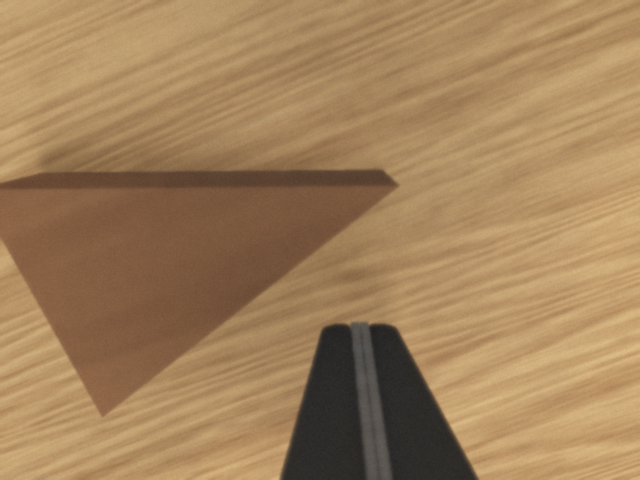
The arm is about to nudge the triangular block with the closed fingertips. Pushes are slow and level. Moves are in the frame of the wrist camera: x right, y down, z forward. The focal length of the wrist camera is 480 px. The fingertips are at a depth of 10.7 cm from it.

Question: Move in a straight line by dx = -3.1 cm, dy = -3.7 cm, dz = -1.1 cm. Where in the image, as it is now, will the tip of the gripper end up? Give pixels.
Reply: (206, 156)

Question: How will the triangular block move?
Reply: It slides, and turns counterclockwise by about 45° (seen from above).
